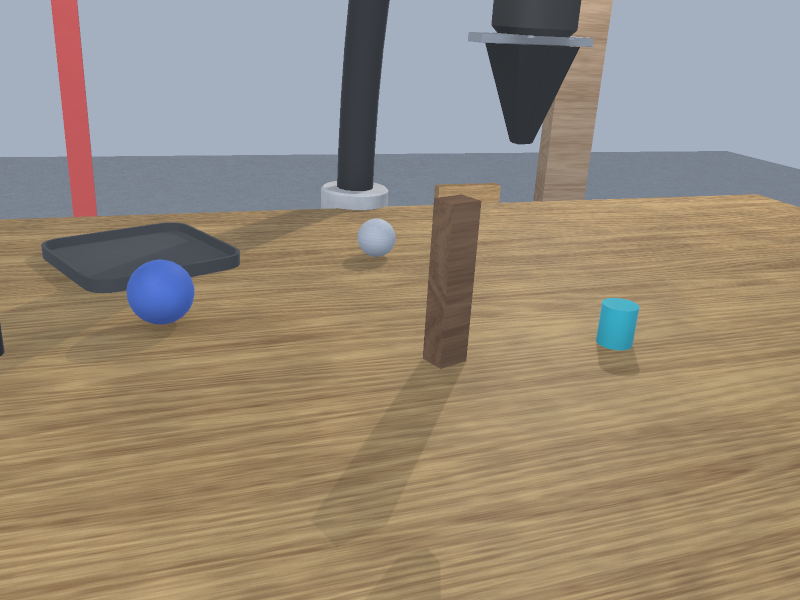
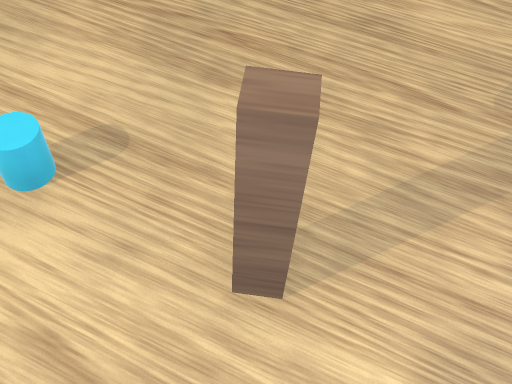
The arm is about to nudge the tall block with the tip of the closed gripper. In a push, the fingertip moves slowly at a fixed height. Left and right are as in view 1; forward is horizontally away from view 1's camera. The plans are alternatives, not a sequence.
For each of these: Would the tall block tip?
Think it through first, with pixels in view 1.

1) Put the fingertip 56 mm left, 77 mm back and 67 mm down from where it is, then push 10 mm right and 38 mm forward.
Center of mass: [450, 282]
Path: [442, 260] to [454, 244]
The push is 90 mm up, and the edge of the base is 16 mm past the center of mass.
Tipping takes table friction over about 0.2, and most tables have more.
Answer: Yes.

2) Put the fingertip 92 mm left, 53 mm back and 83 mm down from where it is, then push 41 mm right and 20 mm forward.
Center of mass: [450, 282]
Path: [387, 269] to [444, 264]
The push is 74 mm up, and the edge of the base is 15 mm past the center of mass.
Tipping takes table friction over about 0.2, and most tables have more.
Answer: Yes.
